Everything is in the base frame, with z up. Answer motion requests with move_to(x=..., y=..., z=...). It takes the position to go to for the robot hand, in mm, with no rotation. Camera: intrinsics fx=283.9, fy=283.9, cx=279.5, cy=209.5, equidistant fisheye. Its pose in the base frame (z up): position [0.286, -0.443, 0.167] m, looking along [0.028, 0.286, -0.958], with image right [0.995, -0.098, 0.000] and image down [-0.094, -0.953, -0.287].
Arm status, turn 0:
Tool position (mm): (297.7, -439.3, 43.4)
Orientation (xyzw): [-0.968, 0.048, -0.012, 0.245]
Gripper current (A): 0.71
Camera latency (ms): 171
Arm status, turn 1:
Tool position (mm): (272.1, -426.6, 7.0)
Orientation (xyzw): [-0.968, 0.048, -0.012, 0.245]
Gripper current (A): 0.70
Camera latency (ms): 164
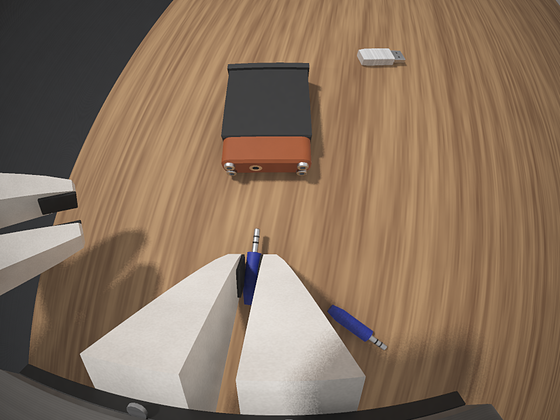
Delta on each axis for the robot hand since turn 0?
(-25.6, 12.7, -36.4)

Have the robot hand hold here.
move_to(x=272.1, y=-426.6, z=7.0)
